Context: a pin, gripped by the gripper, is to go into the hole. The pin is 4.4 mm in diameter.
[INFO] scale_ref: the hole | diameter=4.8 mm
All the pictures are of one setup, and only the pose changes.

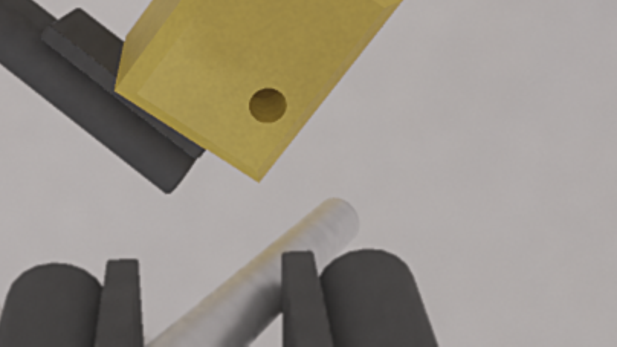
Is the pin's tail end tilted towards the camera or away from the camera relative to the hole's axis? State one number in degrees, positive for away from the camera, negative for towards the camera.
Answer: -21
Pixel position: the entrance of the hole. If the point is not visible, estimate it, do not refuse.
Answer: (267, 105)

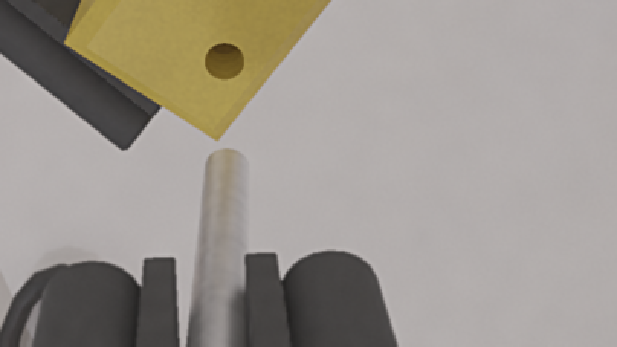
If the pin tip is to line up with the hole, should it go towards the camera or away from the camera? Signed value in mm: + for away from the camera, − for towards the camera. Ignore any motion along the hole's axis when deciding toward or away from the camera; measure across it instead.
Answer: -1.1
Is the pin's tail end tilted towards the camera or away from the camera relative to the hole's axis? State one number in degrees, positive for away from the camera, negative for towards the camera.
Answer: -1
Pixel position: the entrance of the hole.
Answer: (224, 61)

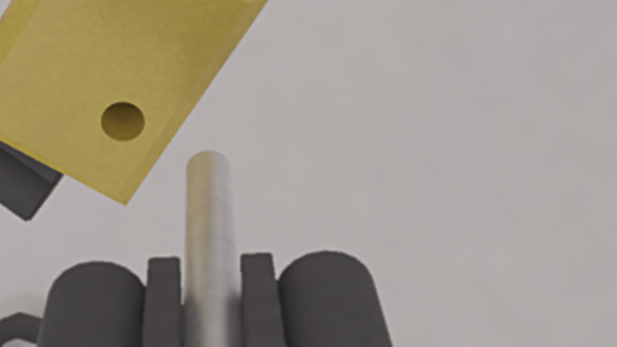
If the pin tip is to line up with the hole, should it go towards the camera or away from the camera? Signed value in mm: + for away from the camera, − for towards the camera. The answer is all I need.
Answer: 1.6
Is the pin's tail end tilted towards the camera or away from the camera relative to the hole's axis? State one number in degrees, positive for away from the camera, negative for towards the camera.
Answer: -2
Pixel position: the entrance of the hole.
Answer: (122, 121)

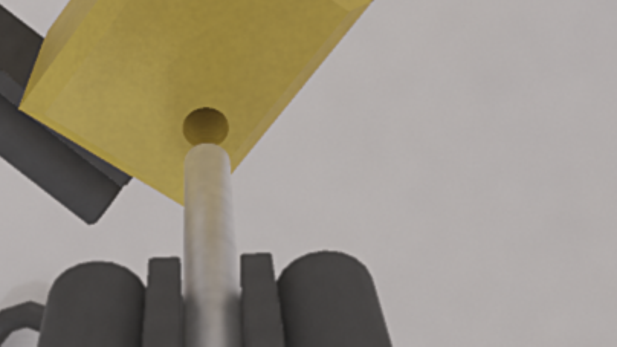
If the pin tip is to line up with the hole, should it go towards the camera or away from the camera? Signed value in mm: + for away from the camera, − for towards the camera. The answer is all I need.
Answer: 0.0
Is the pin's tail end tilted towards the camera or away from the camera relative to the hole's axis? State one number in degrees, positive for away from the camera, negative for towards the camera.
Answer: 0
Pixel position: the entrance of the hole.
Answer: (205, 128)

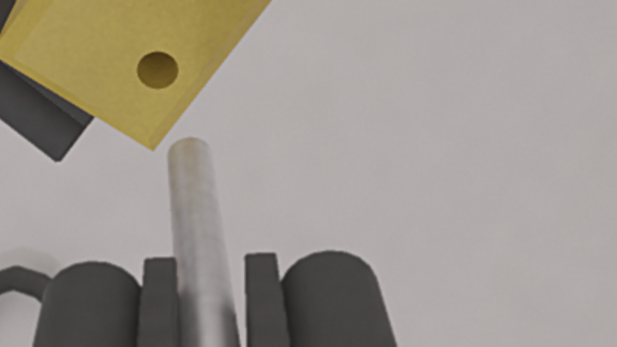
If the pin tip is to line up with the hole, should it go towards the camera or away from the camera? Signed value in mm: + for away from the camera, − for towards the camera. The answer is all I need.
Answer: 0.3
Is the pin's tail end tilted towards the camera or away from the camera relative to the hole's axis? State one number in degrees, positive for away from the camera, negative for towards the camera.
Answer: 3
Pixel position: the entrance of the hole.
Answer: (157, 70)

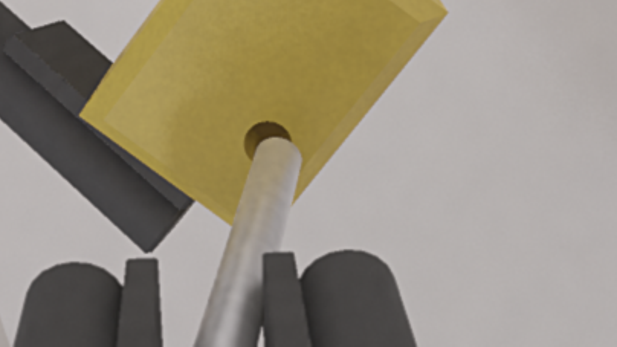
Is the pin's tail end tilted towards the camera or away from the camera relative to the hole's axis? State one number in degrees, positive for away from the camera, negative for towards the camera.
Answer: 12
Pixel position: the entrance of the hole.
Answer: (267, 144)

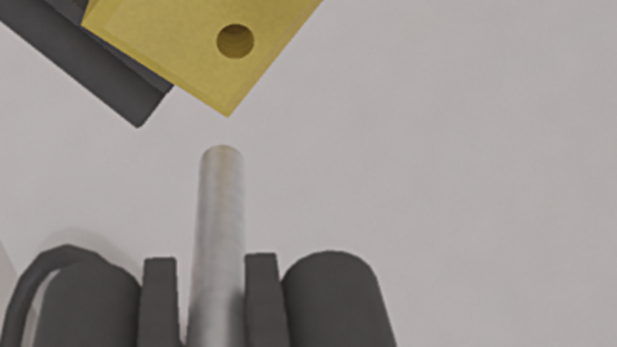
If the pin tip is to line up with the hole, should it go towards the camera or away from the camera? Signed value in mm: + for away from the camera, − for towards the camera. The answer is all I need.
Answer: -0.5
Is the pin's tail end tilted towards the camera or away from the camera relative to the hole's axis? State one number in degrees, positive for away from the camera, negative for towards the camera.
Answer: 0
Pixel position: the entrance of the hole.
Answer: (235, 41)

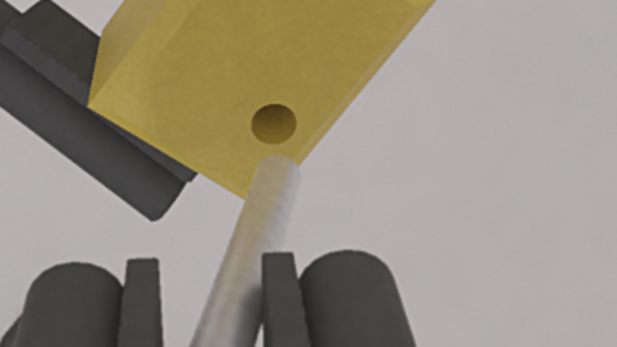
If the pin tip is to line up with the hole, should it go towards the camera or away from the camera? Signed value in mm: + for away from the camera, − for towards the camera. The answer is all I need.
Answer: -0.9
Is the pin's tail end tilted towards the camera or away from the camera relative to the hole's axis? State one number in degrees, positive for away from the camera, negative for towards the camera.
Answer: -7
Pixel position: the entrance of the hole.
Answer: (273, 124)
